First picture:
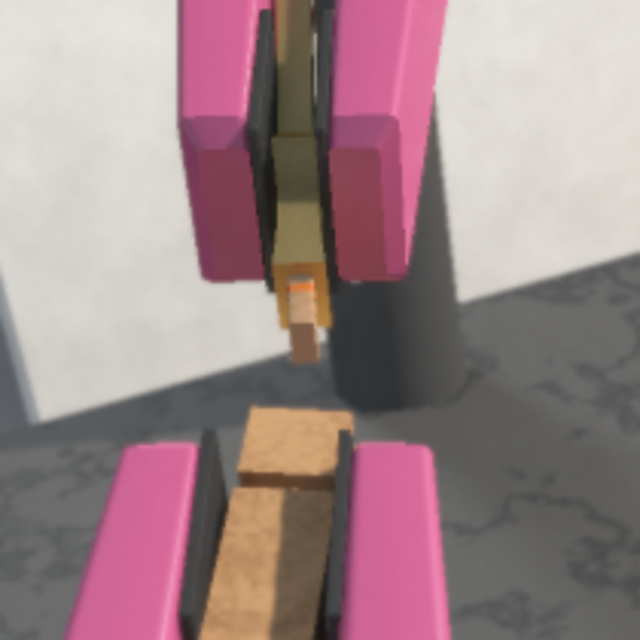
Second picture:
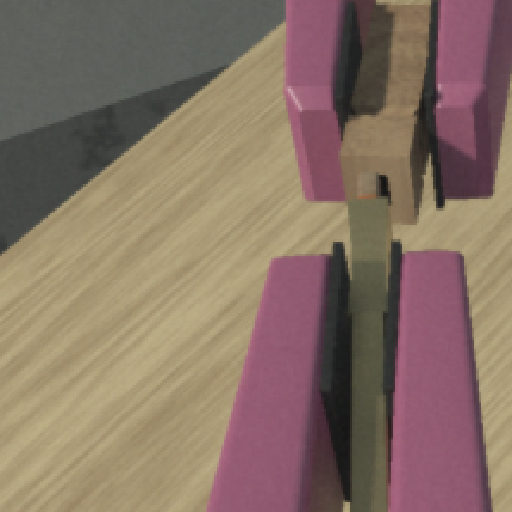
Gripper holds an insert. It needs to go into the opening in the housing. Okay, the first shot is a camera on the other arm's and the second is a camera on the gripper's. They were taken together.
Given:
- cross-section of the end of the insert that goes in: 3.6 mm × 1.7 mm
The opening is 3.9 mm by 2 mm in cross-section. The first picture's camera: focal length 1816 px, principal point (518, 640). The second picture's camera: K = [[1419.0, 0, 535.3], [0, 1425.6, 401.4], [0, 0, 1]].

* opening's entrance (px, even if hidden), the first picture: (306, 456)
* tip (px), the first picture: (303, 343)
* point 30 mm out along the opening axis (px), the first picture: (361, 170)
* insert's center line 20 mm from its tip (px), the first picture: (298, 151)
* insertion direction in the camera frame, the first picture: [-0.06, 0.77, -0.63]
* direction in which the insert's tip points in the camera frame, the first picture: [0.09, 0.78, -0.62]
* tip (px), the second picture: (370, 187)
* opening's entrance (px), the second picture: (378, 190)
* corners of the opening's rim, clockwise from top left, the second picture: (365, 173), (387, 174), (391, 207), (370, 206)
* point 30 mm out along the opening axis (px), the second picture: (325, 453)
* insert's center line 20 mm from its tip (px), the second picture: (372, 361)
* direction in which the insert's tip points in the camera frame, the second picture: [-0.08, -0.76, 0.65]
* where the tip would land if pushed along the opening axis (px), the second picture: (378, 148)
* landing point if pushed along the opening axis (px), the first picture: (291, 398)

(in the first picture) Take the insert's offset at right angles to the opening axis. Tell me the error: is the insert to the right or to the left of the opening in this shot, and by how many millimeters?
To the left, 1.6 millimeters

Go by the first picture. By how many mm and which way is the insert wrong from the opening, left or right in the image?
1.6 mm left

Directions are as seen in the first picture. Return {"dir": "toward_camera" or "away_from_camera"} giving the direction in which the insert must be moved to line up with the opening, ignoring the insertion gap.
{"dir": "away_from_camera"}

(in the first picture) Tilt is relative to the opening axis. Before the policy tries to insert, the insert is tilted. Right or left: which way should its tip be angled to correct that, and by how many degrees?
Left, 9 degrees

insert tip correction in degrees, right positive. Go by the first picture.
-9
